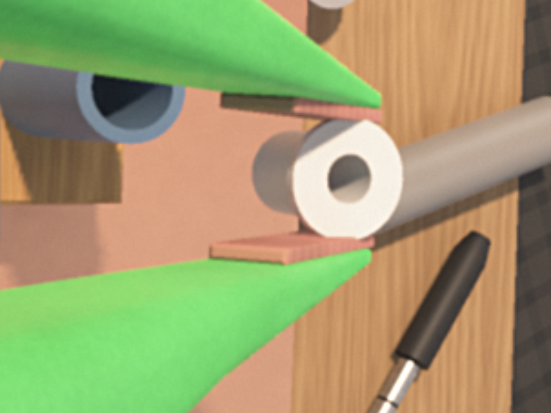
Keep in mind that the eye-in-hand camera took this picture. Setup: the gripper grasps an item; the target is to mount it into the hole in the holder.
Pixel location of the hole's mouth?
(133, 88)
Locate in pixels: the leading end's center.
(290, 172)
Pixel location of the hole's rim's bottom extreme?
(130, 130)
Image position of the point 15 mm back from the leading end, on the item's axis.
(338, 177)
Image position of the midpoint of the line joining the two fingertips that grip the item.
(346, 176)
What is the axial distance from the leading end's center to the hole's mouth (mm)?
21 mm
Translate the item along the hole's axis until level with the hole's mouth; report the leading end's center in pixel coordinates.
(223, 165)
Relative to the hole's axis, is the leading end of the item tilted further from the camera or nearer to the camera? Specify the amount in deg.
further, 5°
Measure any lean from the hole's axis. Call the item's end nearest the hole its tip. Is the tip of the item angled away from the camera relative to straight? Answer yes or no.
yes
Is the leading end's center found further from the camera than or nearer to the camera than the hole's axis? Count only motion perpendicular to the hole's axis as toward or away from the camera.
further
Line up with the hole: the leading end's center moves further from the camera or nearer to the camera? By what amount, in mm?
nearer, 16 mm
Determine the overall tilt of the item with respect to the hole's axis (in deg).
5°
